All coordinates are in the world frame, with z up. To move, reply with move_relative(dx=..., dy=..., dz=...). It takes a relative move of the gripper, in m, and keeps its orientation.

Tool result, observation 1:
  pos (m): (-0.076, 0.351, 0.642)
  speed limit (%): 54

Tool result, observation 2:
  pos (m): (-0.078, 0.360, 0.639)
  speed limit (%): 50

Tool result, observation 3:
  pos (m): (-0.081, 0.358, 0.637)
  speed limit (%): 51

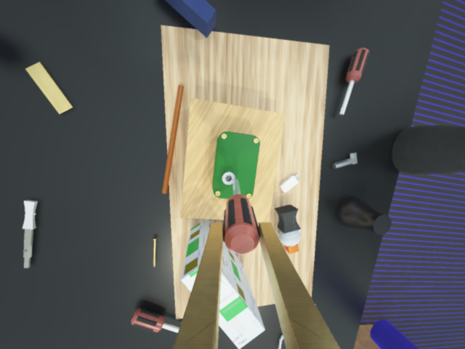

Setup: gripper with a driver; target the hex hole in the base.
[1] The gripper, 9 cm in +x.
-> move_relative(dx=0.090, dy=0.000, dz=0.000)

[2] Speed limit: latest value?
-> 51%
